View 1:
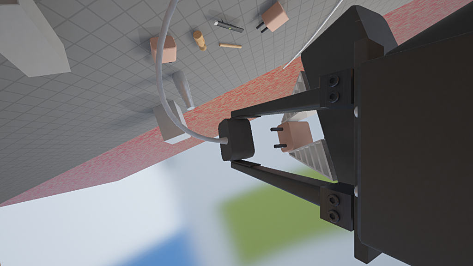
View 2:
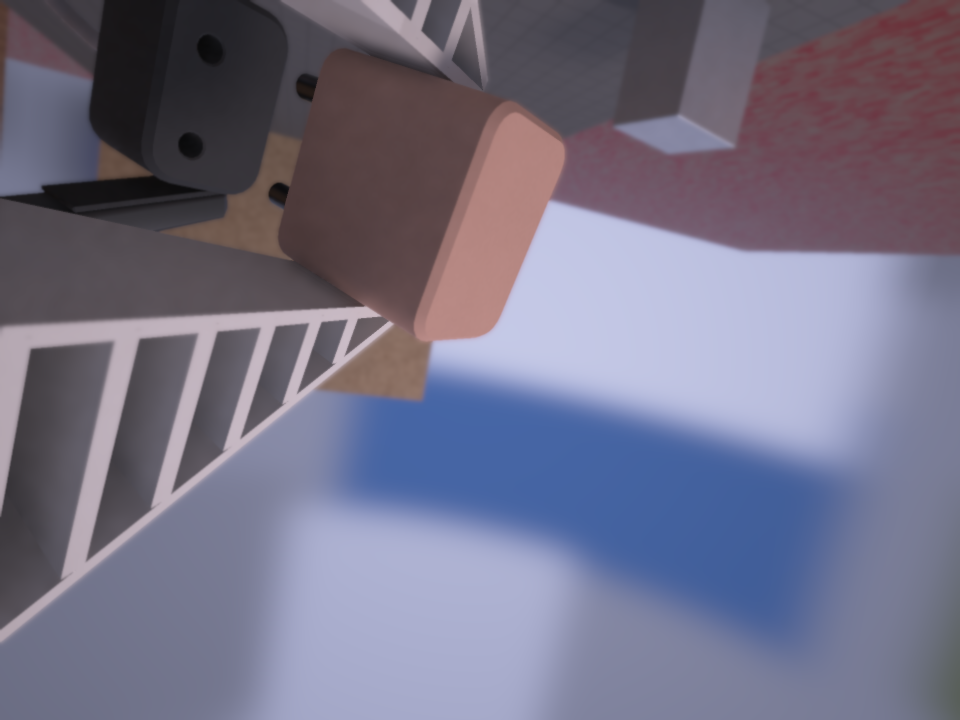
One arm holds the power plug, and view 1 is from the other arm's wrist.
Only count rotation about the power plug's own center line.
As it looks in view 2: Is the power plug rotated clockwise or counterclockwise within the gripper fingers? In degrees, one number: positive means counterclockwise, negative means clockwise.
2
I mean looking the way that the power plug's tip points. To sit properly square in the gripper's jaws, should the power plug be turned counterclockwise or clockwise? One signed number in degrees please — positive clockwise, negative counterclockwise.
2
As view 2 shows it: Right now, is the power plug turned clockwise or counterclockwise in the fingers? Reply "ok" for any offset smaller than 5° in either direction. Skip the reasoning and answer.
ok
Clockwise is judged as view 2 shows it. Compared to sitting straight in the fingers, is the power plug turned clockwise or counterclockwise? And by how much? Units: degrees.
Counterclockwise, 2°
